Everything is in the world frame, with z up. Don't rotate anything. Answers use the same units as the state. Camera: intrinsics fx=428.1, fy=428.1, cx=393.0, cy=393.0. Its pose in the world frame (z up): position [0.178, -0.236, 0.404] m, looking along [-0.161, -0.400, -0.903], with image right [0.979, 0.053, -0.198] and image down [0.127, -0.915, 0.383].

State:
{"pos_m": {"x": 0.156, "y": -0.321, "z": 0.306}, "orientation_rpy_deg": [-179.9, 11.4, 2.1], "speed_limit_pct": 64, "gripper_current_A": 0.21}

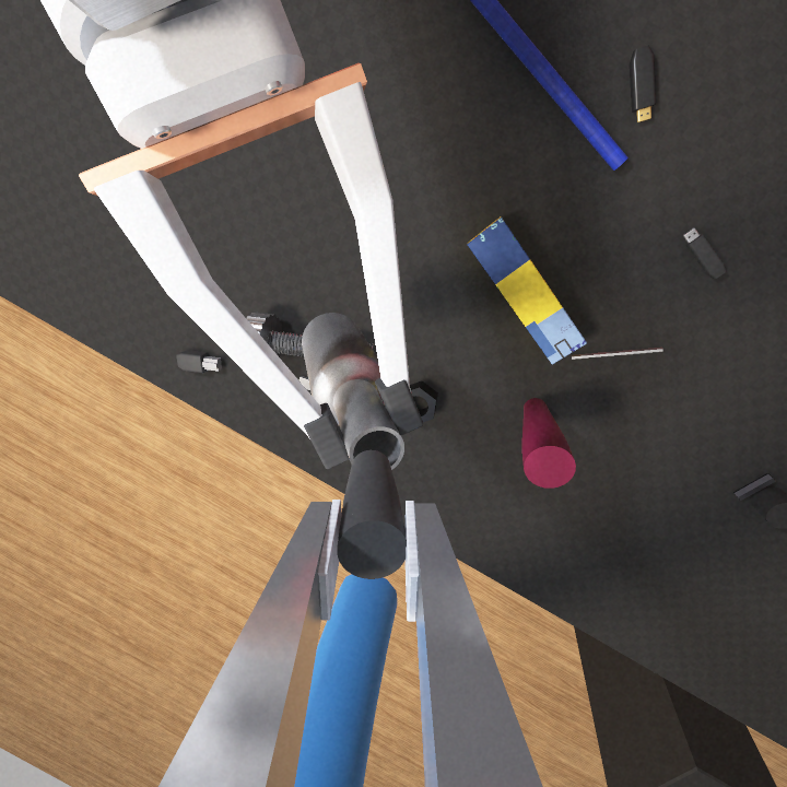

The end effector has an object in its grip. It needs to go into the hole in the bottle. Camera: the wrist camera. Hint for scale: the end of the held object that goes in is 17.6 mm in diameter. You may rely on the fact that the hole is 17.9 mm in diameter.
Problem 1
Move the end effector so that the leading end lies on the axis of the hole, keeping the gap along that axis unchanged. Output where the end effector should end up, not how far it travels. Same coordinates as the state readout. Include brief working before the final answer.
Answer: Now at {"x": 0.156, "y": -0.321, "z": 0.306}
Move by {"x": 0.003, "y": 0.004, "z": -0.001}
x: 0.156 + 0.003 = 0.159
y: -0.321 + 0.004 = -0.317
z: 0.306 - 0.001 = 0.305
So: {"x": 0.159, "y": -0.317, "z": 0.305}
